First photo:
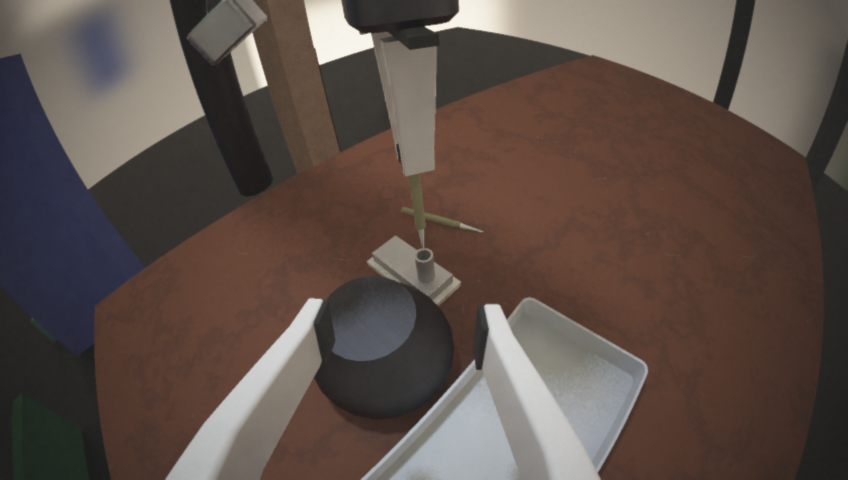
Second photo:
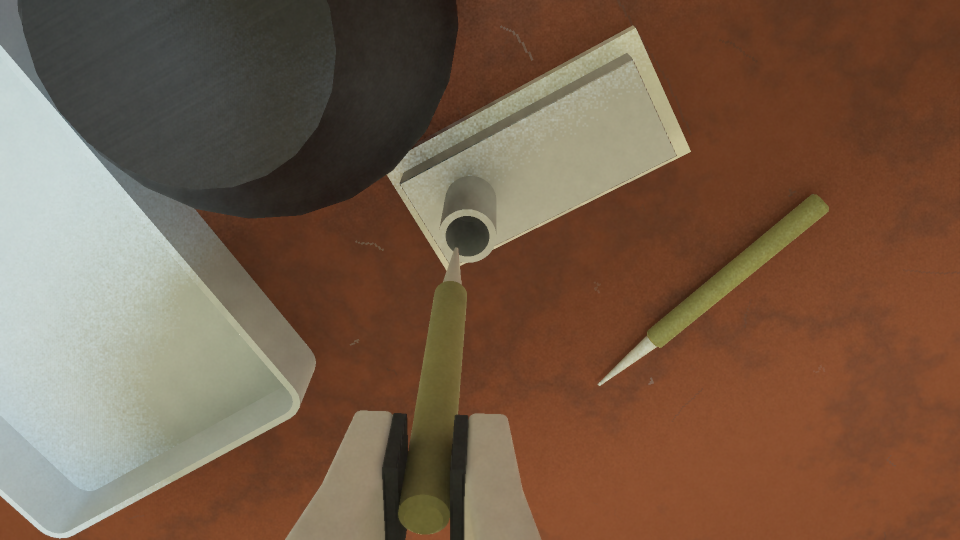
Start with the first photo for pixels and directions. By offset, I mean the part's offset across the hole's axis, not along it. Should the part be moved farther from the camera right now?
Yes
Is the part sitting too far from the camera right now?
No
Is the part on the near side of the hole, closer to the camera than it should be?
Yes
